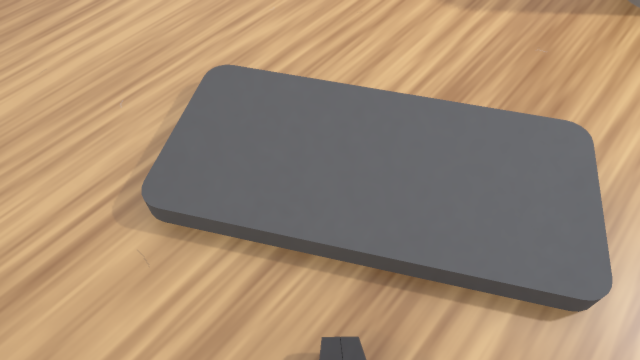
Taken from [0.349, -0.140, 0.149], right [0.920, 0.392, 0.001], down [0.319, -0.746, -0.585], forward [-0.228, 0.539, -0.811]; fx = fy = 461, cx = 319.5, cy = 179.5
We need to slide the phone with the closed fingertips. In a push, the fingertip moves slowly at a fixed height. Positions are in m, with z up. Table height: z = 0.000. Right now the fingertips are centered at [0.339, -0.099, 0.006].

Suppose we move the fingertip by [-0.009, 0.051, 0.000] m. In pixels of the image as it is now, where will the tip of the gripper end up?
[368, 206]

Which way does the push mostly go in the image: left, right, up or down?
up

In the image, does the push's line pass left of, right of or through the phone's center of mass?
Through it

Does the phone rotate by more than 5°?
No.
